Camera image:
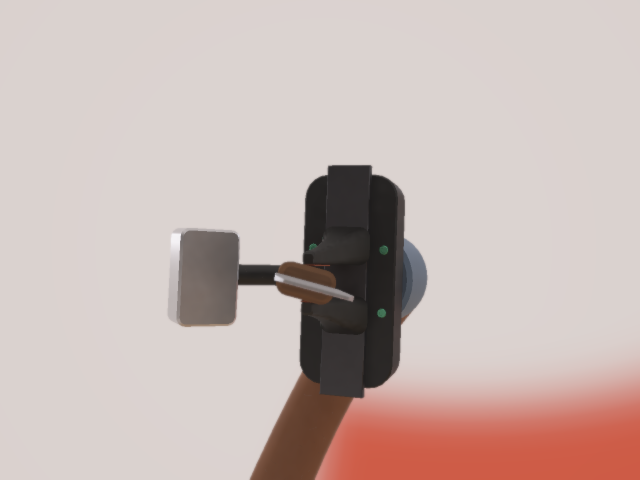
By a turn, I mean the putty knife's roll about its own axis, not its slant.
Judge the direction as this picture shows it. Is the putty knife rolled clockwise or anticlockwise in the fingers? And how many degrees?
clockwise, 13 degrees
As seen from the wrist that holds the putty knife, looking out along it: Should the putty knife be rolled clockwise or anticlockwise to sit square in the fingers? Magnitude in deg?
clockwise, 13 degrees
